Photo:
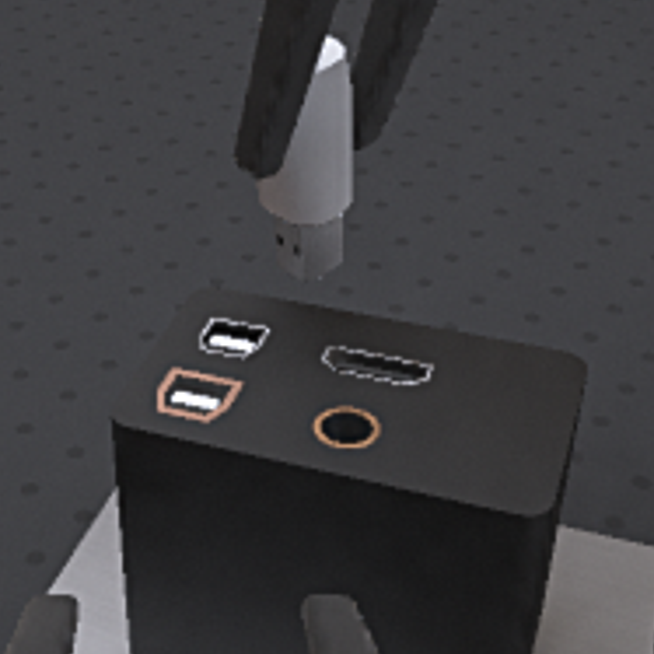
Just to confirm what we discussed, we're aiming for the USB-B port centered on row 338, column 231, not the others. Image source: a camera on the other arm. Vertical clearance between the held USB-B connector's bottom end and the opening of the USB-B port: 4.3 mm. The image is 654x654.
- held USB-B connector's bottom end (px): (306, 263)
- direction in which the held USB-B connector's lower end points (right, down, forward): [0.09, 0.71, 0.70]
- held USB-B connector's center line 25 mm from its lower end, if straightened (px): (311, 112)
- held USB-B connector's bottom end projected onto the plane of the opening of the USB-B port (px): (306, 287)
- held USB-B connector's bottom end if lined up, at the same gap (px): (231, 314)
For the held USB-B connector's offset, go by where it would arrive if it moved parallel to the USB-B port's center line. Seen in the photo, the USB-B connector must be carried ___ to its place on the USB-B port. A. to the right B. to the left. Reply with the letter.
B
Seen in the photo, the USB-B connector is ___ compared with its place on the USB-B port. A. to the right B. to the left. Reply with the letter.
A
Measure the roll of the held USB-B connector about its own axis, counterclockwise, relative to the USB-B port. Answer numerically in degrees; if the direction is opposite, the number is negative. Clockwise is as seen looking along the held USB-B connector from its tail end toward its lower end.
-28
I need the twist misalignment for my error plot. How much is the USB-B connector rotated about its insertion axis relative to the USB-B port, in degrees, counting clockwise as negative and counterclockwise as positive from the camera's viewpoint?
-28°
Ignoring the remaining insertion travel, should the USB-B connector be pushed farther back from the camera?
No.
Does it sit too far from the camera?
Yes.
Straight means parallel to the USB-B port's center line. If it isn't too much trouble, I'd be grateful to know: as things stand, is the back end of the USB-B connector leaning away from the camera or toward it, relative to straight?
Toward
